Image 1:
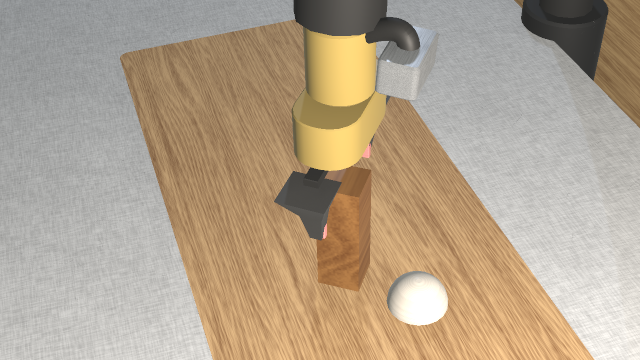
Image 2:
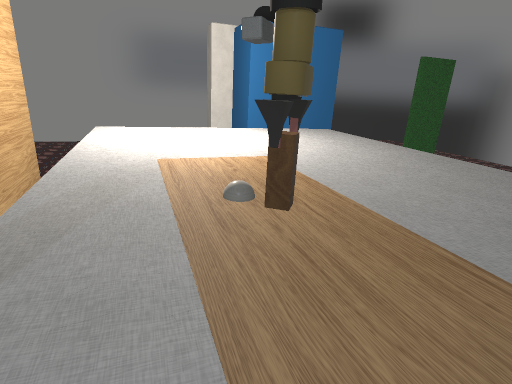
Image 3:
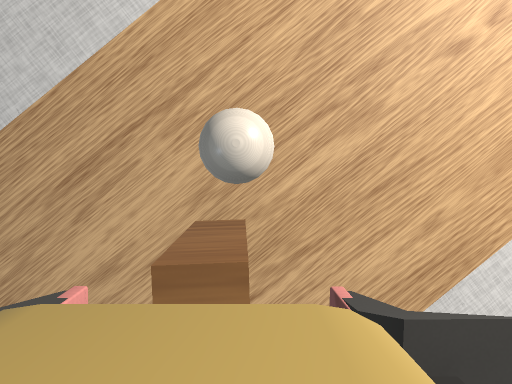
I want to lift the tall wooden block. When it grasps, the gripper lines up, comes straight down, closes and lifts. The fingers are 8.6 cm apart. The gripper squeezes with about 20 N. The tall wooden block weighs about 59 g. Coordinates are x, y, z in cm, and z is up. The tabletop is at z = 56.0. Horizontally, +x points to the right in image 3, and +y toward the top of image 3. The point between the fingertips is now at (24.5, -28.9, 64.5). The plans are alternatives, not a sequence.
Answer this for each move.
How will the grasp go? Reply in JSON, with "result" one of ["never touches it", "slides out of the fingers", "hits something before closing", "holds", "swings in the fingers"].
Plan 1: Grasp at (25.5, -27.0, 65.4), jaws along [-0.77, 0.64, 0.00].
{"result": "slides out of the fingers"}
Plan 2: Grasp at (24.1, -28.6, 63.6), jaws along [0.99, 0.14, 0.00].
{"result": "holds"}
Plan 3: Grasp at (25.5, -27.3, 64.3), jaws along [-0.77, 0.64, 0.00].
{"result": "slides out of the fingers"}
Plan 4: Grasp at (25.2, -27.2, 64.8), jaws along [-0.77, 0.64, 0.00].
{"result": "slides out of the fingers"}
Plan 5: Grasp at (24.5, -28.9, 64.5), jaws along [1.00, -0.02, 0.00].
{"result": "holds"}
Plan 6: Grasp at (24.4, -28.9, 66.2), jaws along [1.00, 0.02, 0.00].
{"result": "never touches it"}
